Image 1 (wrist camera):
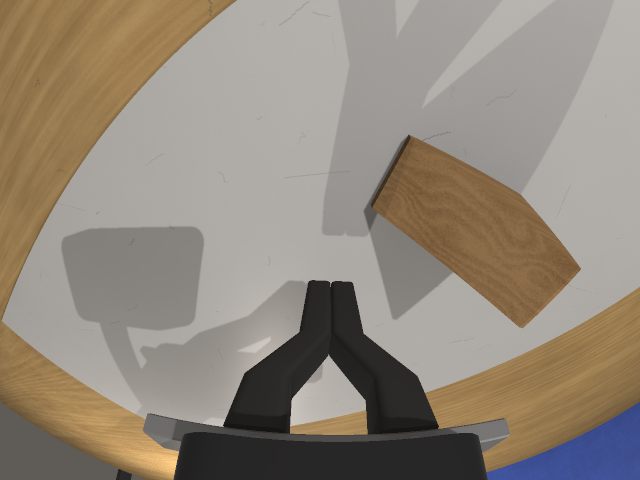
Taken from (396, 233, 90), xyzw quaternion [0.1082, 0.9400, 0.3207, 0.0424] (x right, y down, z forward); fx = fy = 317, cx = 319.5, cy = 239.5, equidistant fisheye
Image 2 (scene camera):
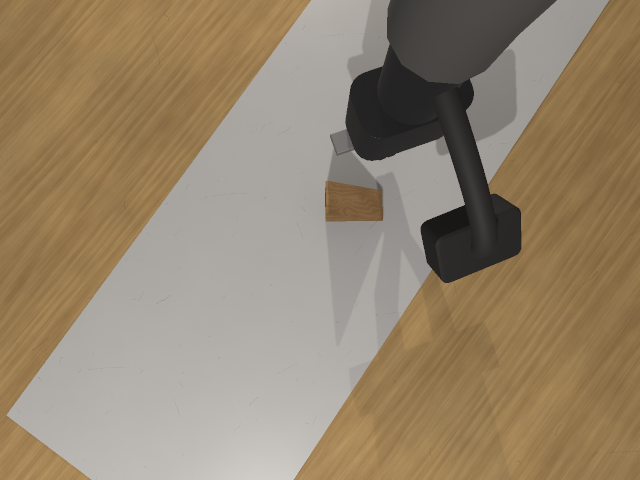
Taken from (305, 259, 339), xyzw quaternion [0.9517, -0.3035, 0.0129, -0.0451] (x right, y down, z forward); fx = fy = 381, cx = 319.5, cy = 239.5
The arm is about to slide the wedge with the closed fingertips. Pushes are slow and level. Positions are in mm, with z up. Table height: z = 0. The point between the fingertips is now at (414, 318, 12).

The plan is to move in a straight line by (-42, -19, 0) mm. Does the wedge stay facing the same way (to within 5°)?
No

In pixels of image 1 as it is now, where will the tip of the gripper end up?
(442, 236)

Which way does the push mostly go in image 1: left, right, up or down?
right

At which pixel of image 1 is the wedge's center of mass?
(482, 228)
